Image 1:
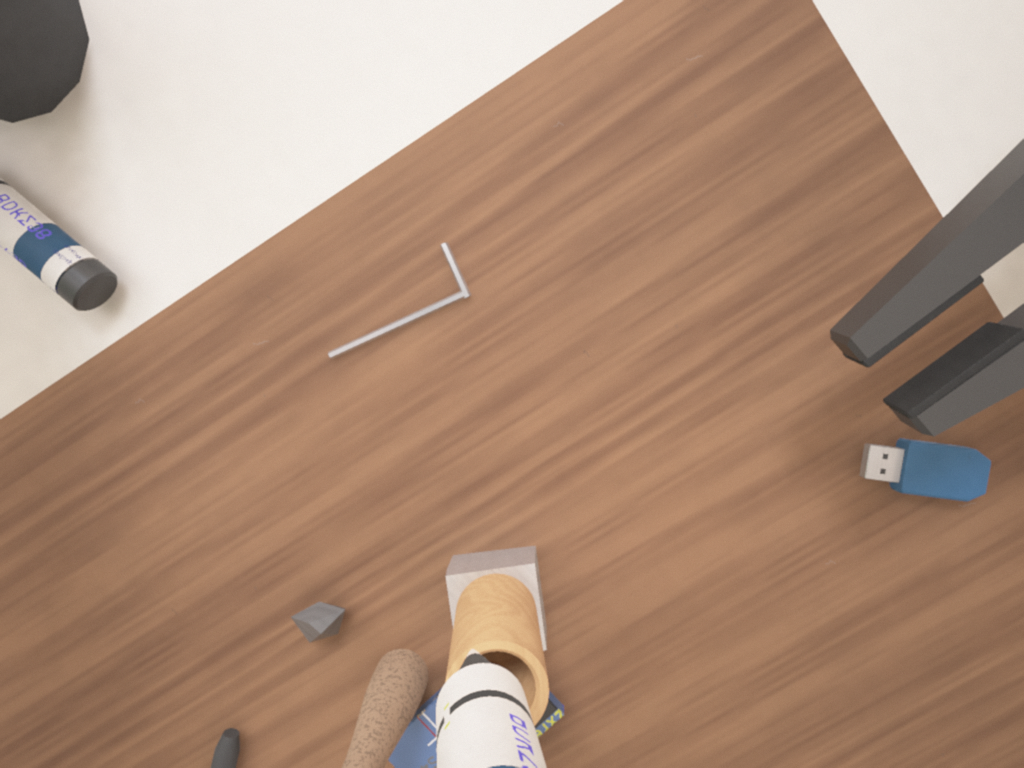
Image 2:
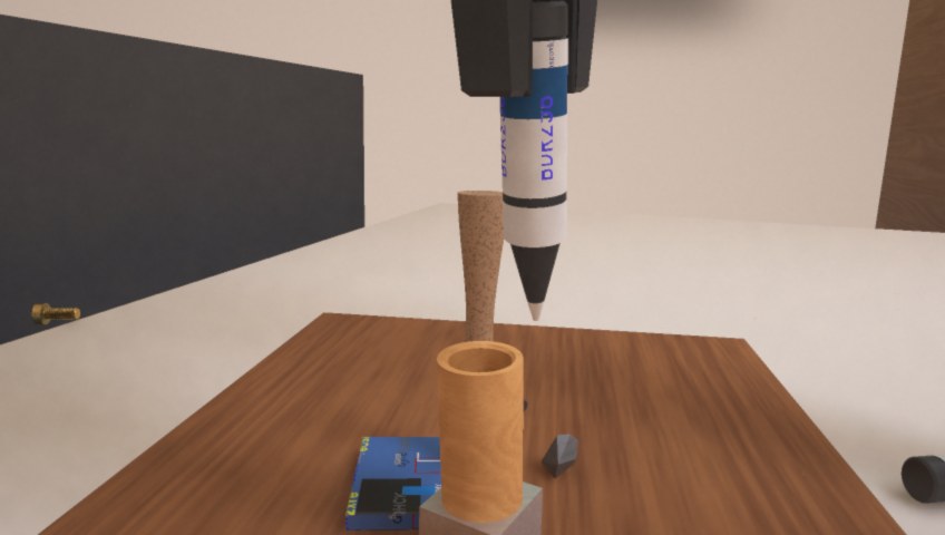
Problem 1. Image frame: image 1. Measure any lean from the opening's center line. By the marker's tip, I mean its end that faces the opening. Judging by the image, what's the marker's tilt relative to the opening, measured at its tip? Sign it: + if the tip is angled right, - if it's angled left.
-5°
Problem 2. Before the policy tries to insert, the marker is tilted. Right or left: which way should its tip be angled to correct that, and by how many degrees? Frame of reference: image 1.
Right, 5 degrees
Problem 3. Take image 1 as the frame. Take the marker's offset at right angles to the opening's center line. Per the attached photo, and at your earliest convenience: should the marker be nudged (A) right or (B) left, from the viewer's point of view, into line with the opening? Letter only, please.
A
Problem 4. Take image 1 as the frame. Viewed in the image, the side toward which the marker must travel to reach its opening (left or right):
Right
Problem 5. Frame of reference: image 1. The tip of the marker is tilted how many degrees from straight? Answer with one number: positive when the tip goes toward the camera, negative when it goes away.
-3°
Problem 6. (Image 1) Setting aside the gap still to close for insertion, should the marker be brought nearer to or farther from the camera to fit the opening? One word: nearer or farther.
farther
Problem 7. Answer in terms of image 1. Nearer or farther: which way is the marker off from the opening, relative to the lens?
Nearer
